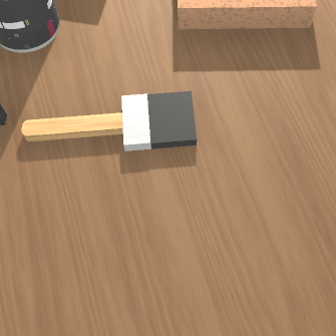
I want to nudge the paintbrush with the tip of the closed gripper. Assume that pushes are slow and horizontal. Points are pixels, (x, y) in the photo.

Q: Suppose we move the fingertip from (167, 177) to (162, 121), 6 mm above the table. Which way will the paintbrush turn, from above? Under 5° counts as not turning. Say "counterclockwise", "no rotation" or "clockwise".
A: counterclockwise
